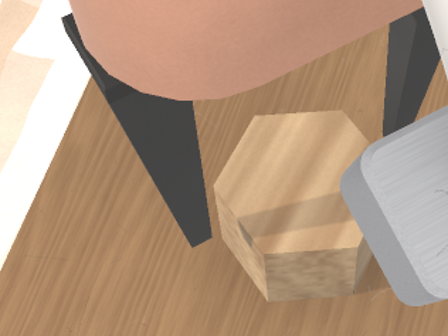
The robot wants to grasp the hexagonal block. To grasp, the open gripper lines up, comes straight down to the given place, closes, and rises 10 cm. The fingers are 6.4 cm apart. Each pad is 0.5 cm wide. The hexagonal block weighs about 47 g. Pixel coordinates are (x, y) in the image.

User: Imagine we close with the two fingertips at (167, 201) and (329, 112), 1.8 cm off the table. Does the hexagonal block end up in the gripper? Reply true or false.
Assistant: false
